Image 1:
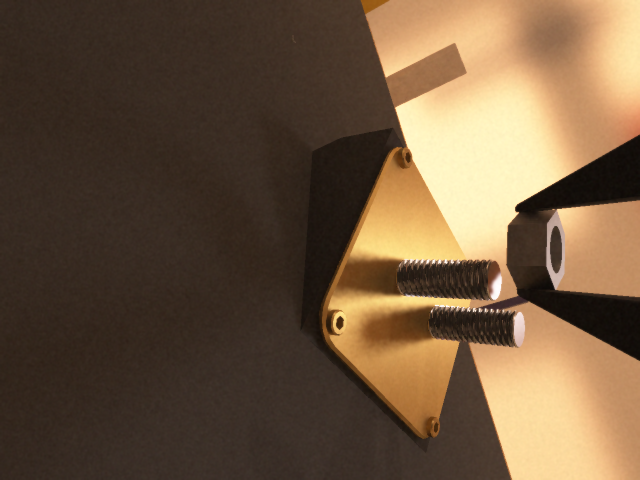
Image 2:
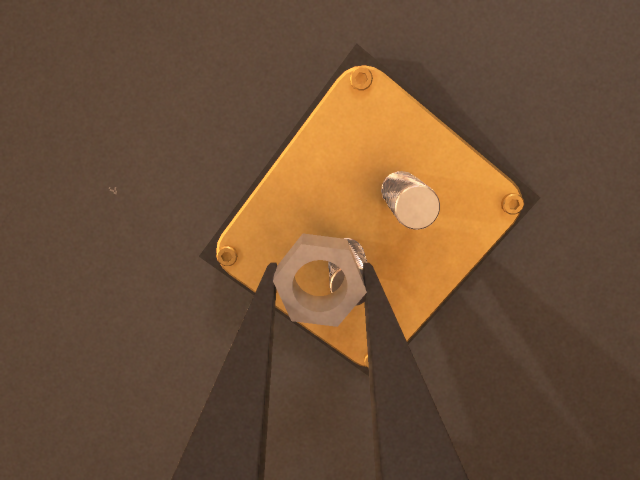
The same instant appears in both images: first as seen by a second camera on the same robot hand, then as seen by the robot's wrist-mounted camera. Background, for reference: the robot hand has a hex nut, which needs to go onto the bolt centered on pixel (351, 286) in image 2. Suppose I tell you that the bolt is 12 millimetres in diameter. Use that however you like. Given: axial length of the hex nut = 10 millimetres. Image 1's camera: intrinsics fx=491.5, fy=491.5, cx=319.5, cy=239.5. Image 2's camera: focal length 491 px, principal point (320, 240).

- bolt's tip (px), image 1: (494, 280)
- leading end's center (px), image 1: (517, 249)
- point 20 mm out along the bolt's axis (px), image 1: (572, 282)
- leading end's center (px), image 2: (319, 272)
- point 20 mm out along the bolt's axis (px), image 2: (357, 317)
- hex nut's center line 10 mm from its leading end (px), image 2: (319, 286)
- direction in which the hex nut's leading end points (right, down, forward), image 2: [0.00, -0.26, 0.97]
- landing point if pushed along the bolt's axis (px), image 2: (319, 266)
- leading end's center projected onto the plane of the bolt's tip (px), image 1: (501, 250)
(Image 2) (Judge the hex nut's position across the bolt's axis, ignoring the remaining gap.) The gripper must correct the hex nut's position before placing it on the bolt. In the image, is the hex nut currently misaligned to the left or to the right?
To the left
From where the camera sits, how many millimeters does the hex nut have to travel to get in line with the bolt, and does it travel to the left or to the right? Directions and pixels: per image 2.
7.9 mm, to the right
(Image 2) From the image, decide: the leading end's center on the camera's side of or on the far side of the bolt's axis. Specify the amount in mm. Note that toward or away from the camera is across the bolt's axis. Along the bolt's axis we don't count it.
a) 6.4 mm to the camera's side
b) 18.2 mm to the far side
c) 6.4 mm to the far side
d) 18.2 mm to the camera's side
a
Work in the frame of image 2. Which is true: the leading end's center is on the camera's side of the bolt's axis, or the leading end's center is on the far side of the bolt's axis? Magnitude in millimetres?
camera's side, 6.4 mm
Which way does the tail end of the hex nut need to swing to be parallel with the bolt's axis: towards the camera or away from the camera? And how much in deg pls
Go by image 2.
0.0°
